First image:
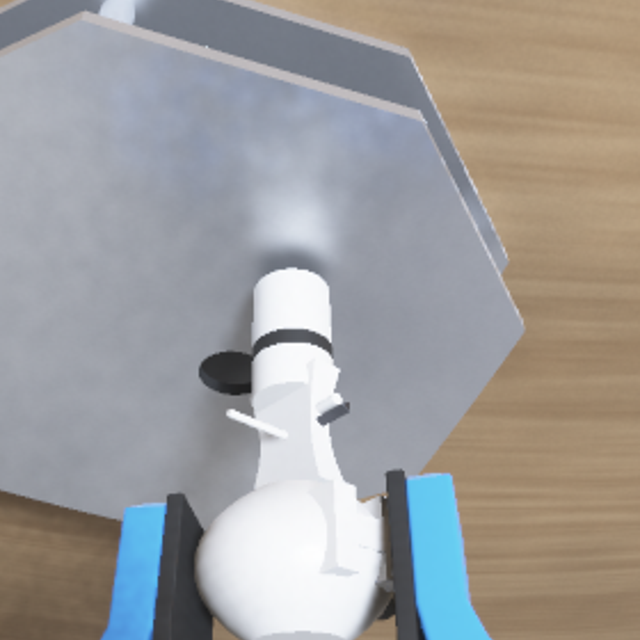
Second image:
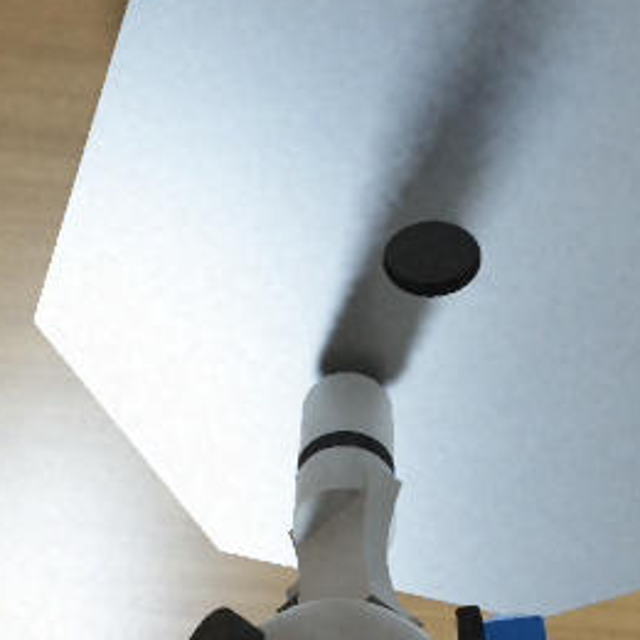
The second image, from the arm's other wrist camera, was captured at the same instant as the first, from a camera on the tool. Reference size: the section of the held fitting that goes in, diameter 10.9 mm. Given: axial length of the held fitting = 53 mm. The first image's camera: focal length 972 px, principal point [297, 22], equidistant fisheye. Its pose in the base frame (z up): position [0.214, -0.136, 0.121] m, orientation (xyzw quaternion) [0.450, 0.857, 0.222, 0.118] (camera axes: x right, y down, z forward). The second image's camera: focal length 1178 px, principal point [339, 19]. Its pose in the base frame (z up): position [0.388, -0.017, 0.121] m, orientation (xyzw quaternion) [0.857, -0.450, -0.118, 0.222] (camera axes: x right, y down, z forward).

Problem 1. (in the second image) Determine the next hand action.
Swing the held fitting's tail end 8° away from the viewer, pivoting on its leading end. Move the held fitting 11 mm to the right and 21 mm toward the viewer. Then slide it straight in.
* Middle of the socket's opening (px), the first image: [233, 373]
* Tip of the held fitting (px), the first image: [291, 290]
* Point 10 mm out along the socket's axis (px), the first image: [229, 422]
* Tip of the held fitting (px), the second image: [347, 408]
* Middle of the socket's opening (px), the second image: [432, 259]
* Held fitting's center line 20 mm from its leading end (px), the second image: [343, 536]
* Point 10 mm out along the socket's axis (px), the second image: [438, 322]
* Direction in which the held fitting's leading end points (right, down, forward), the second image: [0.03, -0.36, 0.93]
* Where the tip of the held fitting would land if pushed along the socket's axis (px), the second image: [347, 395]
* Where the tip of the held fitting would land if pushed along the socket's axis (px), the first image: [291, 281]
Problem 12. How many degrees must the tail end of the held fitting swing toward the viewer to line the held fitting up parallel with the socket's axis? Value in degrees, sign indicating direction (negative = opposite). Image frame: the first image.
+8
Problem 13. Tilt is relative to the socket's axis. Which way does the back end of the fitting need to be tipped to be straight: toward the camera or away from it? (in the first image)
The back end needs to be tipped toward the camera.
